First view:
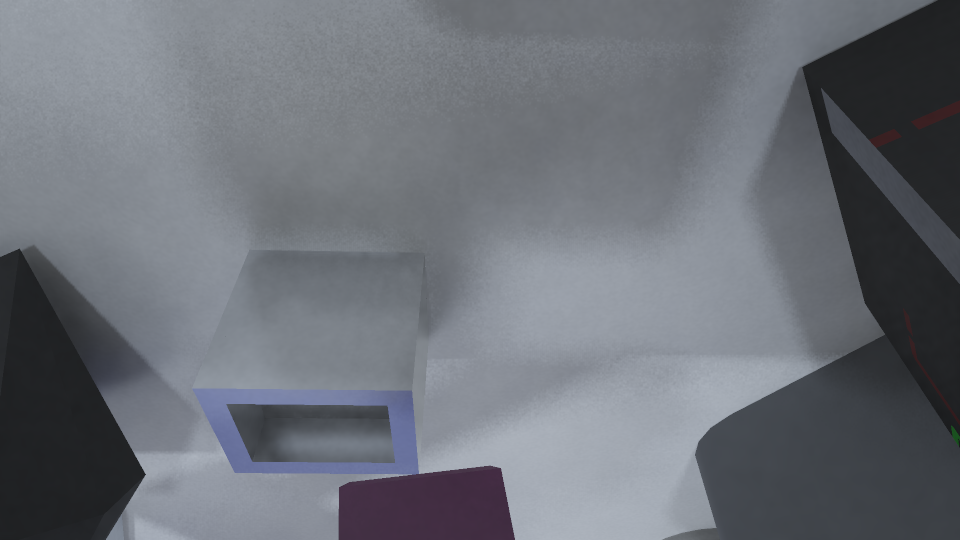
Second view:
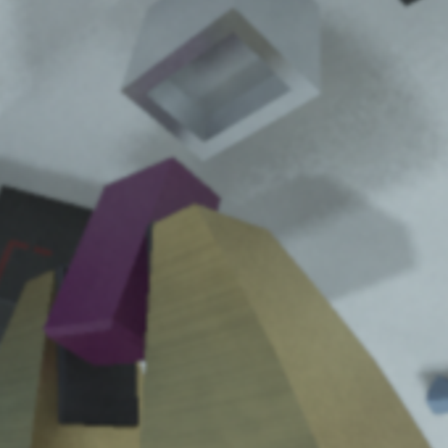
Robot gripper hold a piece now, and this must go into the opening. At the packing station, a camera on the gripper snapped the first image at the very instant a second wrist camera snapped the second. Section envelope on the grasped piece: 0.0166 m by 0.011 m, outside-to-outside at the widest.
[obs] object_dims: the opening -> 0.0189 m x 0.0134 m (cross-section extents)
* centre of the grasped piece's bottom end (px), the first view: [421, 494]
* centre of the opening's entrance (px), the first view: [316, 435]
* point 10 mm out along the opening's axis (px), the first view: [299, 513]
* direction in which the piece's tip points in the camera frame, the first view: [-0.16, -0.68, 0.72]
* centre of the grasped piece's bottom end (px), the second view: [162, 186]
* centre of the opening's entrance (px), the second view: [217, 91]
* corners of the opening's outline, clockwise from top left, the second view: [145, 93], [232, 32], [292, 90], [203, 143]
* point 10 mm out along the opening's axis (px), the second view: [209, 136]
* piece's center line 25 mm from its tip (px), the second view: [110, 325]
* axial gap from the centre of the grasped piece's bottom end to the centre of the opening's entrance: 10 mm
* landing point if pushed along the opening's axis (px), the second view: [173, 144]
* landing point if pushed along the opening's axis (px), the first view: [426, 419]

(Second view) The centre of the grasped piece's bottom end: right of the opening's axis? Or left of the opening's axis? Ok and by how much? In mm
left, 5 mm

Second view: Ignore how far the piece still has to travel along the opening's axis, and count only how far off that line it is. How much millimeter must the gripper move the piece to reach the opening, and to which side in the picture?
5 mm to the right

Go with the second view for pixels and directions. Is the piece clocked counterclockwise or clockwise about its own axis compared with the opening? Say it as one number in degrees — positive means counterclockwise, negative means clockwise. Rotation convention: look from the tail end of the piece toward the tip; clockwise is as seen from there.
-1

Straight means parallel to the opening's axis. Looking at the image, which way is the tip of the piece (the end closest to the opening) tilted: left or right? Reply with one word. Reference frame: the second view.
right

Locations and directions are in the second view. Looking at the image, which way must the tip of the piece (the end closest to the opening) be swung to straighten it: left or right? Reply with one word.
left

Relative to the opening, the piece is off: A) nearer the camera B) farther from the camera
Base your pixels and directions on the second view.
B

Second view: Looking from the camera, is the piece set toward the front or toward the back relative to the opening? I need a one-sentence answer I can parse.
It is set toward the back.

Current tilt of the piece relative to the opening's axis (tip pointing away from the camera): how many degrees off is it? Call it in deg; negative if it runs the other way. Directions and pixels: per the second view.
-7
